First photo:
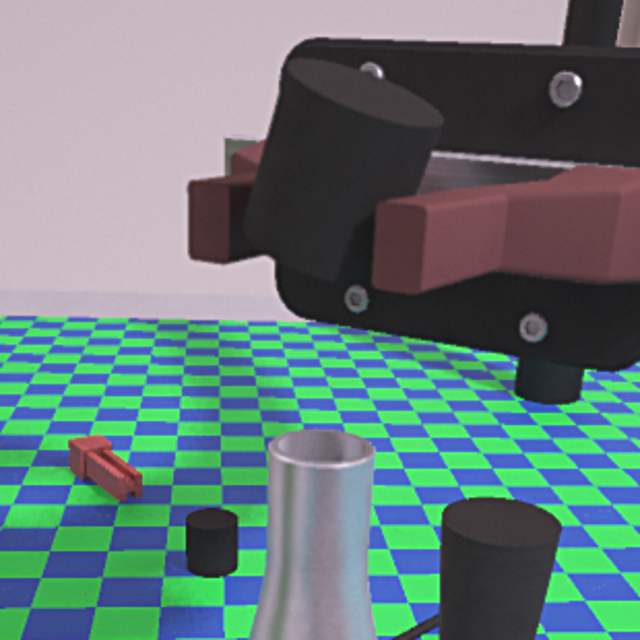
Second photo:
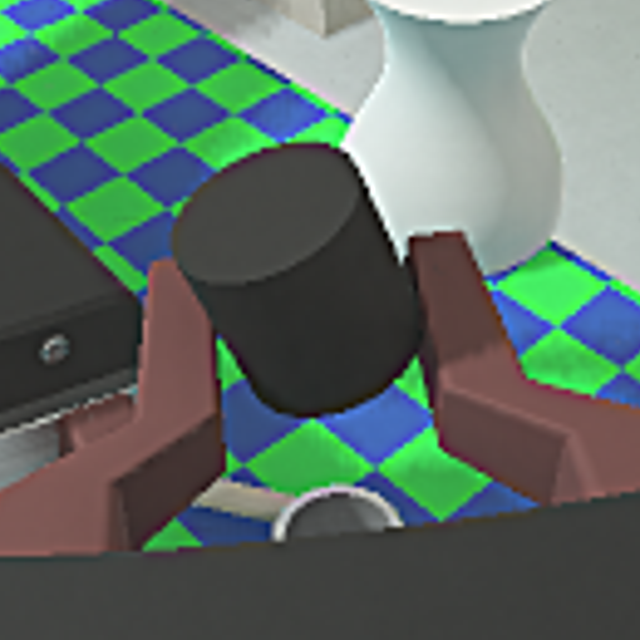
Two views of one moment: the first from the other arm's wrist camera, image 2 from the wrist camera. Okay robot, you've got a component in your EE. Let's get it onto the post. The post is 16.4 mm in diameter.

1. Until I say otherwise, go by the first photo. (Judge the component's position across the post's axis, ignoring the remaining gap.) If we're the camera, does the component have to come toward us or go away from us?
away from us
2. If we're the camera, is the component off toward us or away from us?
toward us
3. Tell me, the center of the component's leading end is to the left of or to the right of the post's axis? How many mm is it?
Left, 2 mm
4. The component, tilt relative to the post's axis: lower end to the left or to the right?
Left
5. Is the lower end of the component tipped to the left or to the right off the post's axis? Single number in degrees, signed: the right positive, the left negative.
-15
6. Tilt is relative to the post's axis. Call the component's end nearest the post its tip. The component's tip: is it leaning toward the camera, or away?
away
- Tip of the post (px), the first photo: (322, 445)
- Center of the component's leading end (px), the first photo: (315, 248)
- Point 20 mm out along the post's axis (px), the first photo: (328, 316)
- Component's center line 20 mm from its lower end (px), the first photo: (363, 101)
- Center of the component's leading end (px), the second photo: (336, 346)
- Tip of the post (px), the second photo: (338, 535)
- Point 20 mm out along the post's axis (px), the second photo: (340, 434)
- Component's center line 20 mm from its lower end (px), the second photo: (268, 217)
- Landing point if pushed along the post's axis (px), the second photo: (335, 507)
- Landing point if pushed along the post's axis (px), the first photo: (307, 454)
